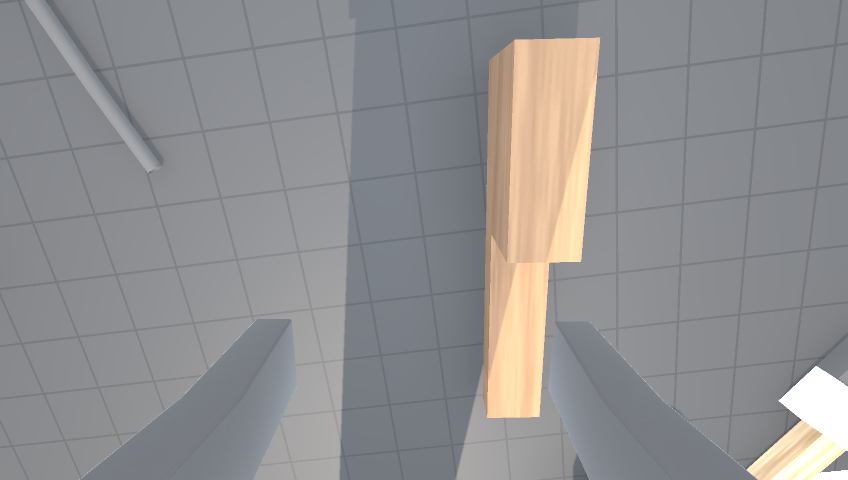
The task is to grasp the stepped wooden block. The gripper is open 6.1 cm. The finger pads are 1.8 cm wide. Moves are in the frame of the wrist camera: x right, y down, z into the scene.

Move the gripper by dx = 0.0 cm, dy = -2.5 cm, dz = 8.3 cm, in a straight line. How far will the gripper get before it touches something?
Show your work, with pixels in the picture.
Path of the gripper's tip: [422, 355] to [423, 246]
Height above the table: 10.8 cm to 2.1 cm
After 5.4 cm, a finger hits the stepped wooden block at [510, 251].
Answer: About 5.4 cm

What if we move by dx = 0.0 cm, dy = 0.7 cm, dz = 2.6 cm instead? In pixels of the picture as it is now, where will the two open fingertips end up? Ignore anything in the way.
[320, 353] and [525, 355]

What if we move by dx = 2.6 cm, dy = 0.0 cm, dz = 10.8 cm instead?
[415, 295] and [539, 296]

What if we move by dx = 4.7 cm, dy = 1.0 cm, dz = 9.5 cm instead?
[459, 320] and [591, 321]

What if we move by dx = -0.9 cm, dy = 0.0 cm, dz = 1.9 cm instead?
[283, 336] and [500, 338]

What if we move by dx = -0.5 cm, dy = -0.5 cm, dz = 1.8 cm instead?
[296, 319] and [514, 320]

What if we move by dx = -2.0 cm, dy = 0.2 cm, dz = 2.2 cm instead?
[246, 341] and [458, 343]

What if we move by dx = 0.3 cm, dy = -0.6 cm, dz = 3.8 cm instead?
[337, 306] and [525, 307]

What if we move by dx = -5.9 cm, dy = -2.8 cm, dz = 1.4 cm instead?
[92, 236] and [317, 238]
